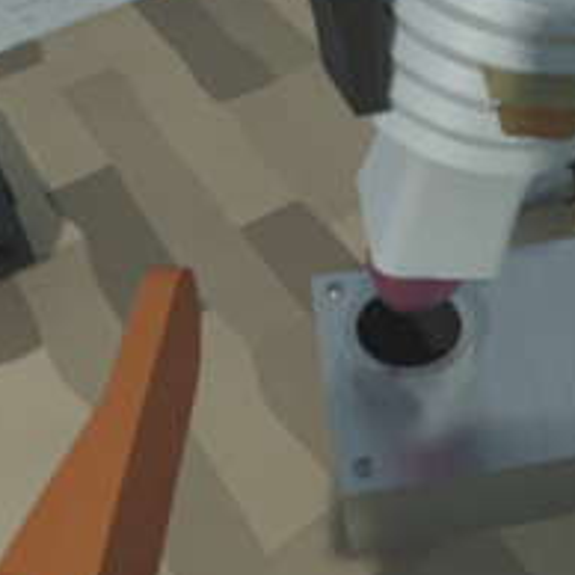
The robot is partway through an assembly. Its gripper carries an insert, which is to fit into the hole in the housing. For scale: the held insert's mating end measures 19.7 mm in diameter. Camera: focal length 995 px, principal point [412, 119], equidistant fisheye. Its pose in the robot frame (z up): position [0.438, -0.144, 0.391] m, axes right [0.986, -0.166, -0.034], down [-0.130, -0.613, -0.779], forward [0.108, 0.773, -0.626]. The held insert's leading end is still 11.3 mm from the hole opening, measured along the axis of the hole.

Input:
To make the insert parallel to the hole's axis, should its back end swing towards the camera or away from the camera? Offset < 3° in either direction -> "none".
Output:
none
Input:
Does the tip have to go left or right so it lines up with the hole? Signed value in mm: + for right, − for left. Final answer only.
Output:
0.0
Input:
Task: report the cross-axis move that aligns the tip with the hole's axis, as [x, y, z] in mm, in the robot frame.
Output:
[0.0, 0.0, 0.0]
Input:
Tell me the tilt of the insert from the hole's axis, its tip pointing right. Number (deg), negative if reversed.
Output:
-15
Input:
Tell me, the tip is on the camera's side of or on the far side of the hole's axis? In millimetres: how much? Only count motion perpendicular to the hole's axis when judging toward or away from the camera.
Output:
0.0 mm
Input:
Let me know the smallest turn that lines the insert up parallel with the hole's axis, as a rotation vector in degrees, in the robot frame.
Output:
[-1, -15, 0]
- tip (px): [406, 290]
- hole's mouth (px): [408, 325]
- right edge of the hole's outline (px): [462, 322]
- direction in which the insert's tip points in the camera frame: [-0.22, 0.78, 0.59]
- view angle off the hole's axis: 39°
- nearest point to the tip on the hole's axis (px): [406, 290]
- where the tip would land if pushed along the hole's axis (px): [408, 325]
